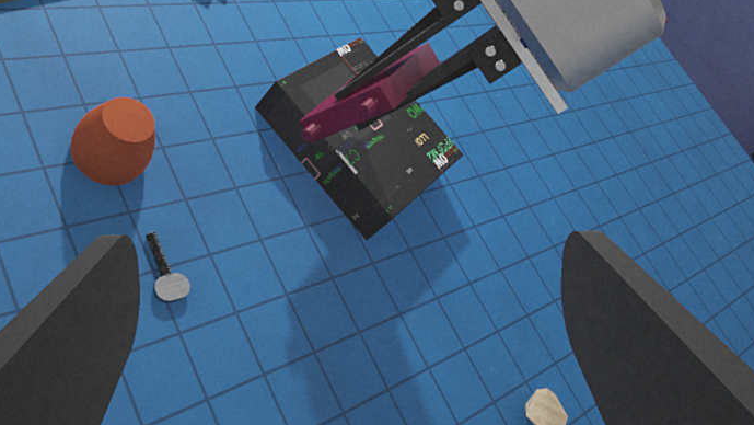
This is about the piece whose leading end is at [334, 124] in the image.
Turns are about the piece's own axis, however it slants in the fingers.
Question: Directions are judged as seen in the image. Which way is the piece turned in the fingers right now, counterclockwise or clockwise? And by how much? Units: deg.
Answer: Clockwise, 6°
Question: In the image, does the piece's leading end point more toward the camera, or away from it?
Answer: Toward
